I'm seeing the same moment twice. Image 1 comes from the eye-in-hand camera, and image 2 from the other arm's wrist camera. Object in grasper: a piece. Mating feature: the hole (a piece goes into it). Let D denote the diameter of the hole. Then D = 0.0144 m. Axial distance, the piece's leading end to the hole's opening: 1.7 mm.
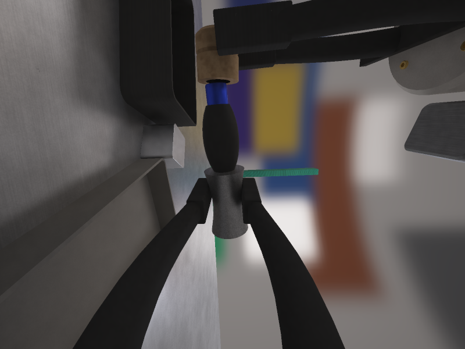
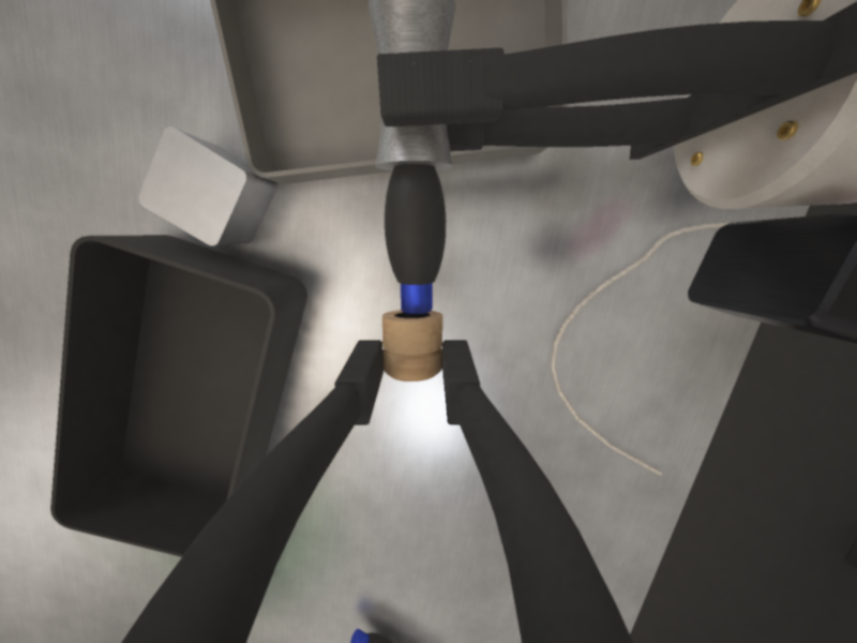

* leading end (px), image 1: [215, 84]
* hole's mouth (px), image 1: [218, 81]
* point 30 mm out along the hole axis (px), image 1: [219, 133]
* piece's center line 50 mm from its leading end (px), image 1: [223, 166]
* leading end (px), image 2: [416, 310]
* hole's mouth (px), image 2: [412, 314]
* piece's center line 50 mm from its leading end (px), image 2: [414, 172]
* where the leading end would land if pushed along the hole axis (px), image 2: [416, 314]
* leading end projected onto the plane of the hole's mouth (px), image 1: [215, 81]
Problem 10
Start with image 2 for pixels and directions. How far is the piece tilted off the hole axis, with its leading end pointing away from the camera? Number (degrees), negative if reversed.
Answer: 4
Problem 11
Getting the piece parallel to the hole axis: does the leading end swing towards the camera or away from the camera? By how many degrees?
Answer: towards, 4 deg
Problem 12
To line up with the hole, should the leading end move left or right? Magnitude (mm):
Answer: left, 2 mm
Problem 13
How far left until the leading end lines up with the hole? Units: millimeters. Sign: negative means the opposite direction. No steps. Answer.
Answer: 2
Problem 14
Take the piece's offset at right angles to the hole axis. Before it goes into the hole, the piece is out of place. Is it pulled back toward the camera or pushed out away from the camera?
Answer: Pushed out
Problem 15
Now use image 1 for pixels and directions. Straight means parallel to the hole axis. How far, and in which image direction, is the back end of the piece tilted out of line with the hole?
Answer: 4° to the right
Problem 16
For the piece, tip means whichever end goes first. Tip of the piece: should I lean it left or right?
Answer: Right.
